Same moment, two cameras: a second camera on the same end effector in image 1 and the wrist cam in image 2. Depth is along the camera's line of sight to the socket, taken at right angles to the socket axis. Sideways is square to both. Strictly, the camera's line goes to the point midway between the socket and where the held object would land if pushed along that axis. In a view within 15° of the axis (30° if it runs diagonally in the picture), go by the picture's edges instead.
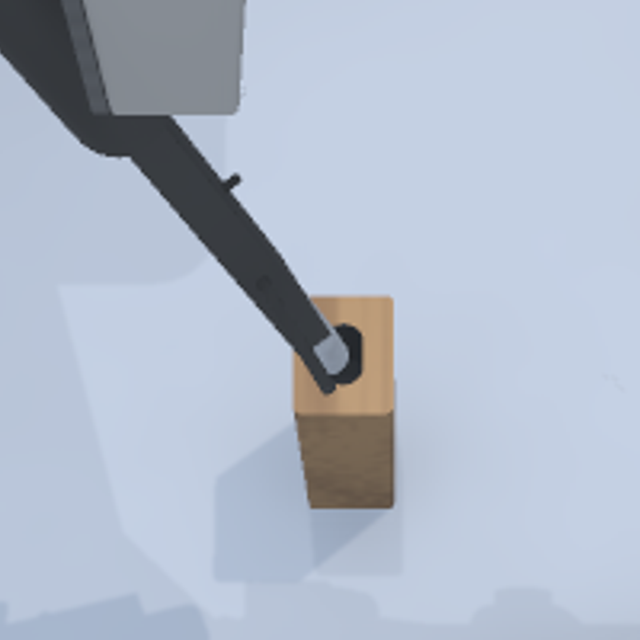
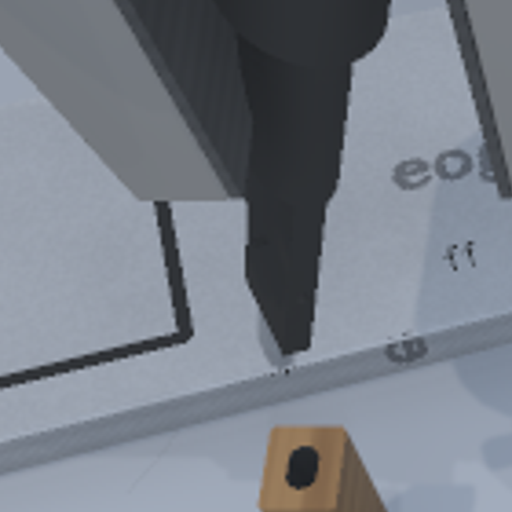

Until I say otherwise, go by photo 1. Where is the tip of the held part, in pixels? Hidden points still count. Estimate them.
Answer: (327, 350)
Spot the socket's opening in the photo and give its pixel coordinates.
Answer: (343, 354)
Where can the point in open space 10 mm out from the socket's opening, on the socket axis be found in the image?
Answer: (338, 292)
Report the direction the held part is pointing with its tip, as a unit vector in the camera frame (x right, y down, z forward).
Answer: [0.35, 0.28, 0.89]
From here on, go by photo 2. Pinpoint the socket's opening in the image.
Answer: (302, 467)
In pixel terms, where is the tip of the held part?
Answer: (275, 348)
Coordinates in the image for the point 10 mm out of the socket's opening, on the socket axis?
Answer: (266, 406)
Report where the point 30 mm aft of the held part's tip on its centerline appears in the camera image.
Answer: (289, 126)
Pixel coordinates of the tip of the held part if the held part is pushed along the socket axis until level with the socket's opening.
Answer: (316, 423)
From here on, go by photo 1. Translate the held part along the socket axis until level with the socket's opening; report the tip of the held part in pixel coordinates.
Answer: (333, 417)
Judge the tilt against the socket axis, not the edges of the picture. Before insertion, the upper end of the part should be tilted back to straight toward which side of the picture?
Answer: Right
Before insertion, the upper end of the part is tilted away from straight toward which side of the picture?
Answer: Left
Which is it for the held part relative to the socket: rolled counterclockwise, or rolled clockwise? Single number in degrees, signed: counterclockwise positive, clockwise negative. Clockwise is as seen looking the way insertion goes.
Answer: 30
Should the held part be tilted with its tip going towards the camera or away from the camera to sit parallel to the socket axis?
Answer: away
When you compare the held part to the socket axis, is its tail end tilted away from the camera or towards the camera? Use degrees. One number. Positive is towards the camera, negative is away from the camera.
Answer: -8
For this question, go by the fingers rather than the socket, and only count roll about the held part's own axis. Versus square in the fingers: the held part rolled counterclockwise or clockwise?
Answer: counterclockwise
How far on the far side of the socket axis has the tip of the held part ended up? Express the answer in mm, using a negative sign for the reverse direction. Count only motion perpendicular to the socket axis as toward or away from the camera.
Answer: -4.8
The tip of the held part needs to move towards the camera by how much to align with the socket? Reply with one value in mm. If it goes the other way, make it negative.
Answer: -4.8
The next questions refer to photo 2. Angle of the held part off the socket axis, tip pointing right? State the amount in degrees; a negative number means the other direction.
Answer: -14
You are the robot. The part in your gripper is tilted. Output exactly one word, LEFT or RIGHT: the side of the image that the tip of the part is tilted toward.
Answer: LEFT
